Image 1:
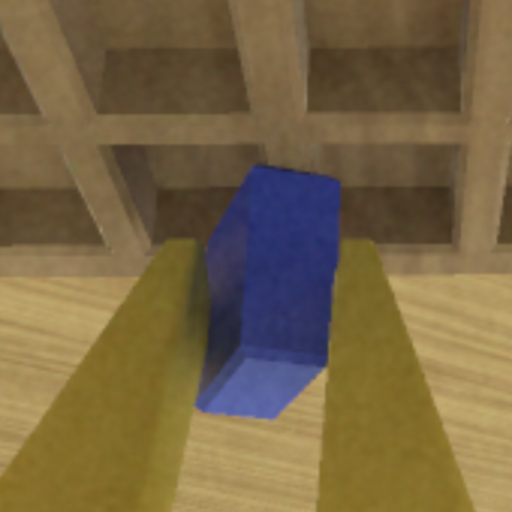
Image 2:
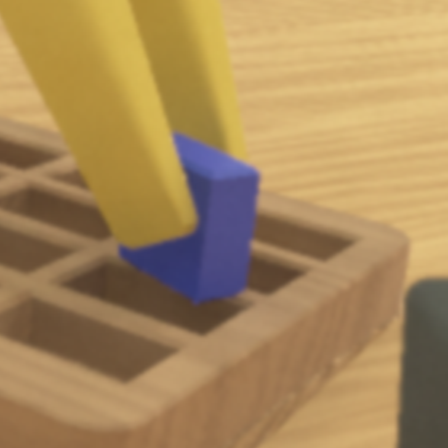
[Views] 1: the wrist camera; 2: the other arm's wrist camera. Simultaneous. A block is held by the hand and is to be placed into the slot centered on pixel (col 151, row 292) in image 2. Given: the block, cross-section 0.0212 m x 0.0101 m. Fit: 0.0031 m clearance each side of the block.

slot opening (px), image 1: [199, 204]
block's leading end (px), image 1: [271, 205]
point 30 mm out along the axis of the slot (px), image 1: [175, 463]
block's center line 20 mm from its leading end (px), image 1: [261, 371]
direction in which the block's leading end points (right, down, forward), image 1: [0.00, -0.84, 0.54]
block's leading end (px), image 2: [178, 277]
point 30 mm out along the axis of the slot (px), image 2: [172, 113]
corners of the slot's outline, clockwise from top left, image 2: [54, 281], [108, 256], [250, 303], [200, 333]
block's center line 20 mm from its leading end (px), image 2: [193, 163]
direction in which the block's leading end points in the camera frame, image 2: [-0.08, 0.94, 0.33]
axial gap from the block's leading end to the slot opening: 0 mm
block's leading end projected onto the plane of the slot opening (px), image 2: [178, 278]
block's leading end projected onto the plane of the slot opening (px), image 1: [271, 204]

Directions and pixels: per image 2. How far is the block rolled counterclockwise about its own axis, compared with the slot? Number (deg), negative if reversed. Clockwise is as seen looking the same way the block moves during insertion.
-21

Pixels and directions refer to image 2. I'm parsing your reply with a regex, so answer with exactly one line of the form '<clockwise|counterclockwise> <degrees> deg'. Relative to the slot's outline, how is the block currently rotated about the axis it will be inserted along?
clockwise 21 deg

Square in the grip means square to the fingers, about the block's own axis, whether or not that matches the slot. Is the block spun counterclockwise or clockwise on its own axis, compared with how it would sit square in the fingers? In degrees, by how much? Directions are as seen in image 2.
clockwise, 21°

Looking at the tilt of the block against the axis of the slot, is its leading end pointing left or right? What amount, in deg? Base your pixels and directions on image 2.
0°

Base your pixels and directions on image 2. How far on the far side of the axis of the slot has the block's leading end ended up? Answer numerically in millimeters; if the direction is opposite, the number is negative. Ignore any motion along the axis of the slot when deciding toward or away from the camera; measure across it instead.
7

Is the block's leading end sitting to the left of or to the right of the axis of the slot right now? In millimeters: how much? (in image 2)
right, 4 mm

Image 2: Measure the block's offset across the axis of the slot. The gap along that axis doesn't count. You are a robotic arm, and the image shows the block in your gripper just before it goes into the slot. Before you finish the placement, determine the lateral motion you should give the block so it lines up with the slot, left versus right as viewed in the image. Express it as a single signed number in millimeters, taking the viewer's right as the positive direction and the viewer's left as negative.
-4 mm
